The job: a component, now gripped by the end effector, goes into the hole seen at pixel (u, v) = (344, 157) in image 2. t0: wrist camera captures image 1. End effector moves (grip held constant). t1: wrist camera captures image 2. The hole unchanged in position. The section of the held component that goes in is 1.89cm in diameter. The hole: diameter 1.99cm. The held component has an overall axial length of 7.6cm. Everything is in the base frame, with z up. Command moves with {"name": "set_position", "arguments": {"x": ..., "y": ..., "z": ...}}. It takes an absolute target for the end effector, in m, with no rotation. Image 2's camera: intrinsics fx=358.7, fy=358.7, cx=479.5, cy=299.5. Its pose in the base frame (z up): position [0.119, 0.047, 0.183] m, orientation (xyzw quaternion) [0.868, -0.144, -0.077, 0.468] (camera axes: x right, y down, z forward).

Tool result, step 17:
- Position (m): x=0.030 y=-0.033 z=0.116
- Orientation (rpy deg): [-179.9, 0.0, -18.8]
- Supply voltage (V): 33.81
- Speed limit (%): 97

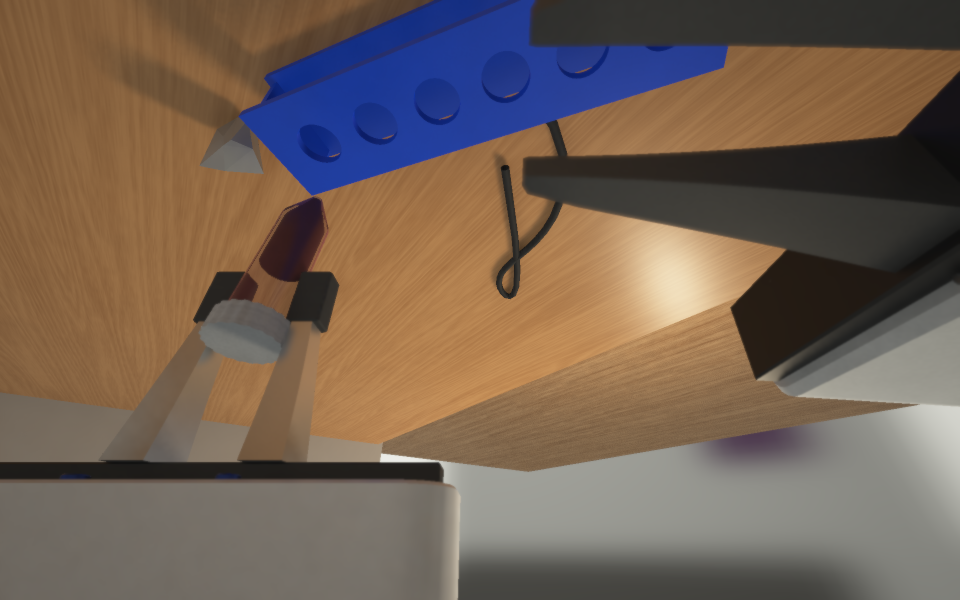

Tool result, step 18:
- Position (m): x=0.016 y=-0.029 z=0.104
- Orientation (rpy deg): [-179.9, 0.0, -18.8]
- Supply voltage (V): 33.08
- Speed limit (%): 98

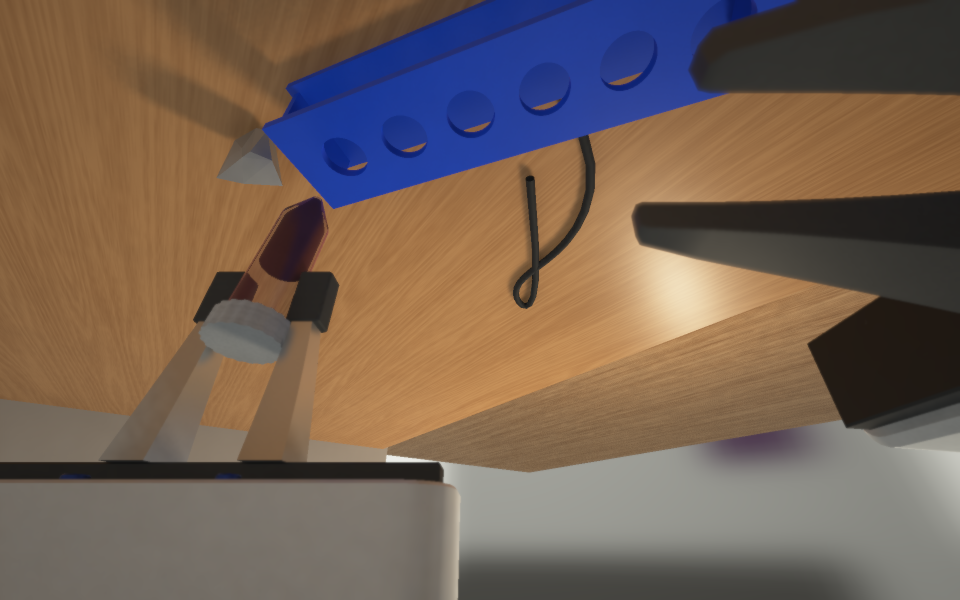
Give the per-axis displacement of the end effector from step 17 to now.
x=-0.014 y=0.004 z=-0.012

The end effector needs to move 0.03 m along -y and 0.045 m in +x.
{"name": "set_position", "arguments": {"x": 0.061, "y": -0.059, "z": 0.104}}
